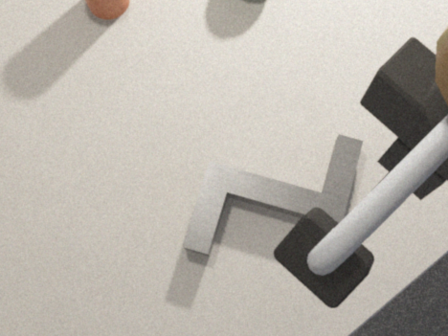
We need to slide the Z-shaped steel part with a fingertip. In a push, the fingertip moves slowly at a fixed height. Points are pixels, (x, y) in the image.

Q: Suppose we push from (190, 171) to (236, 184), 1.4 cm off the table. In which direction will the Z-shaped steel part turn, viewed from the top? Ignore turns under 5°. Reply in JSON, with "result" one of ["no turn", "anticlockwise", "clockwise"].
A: {"result": "no turn"}
